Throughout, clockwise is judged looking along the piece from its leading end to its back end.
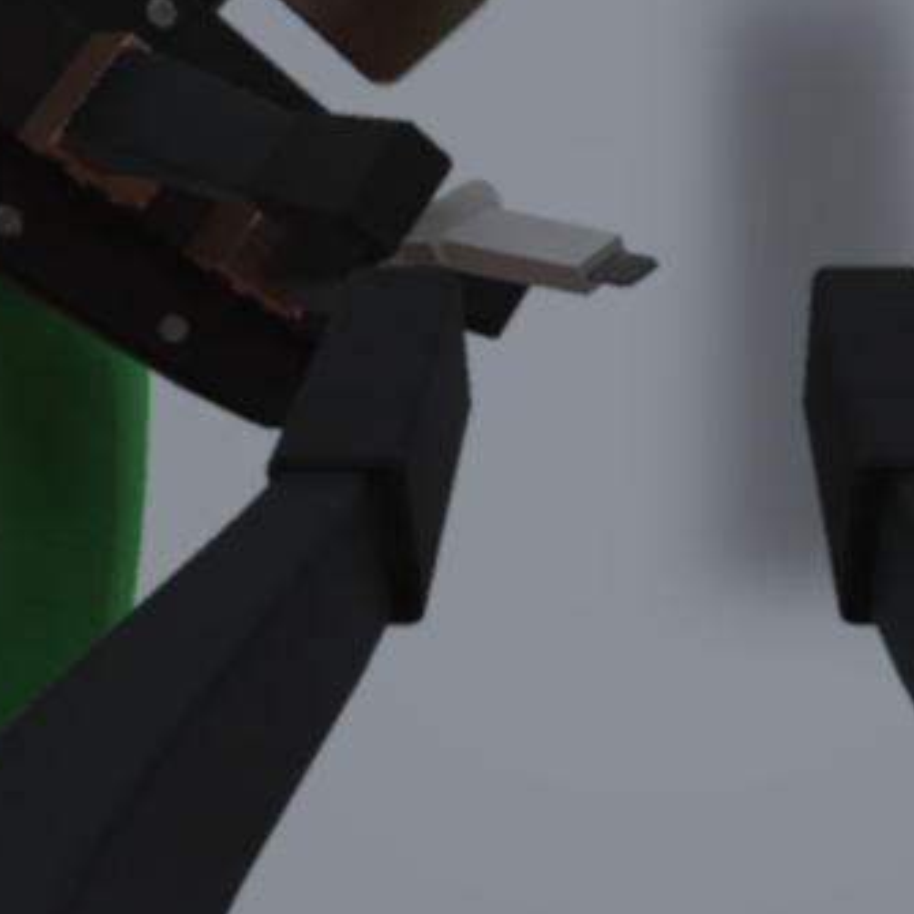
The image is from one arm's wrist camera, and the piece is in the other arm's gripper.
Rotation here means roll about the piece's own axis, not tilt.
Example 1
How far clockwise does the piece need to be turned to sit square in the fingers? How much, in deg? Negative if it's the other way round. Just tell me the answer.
-24
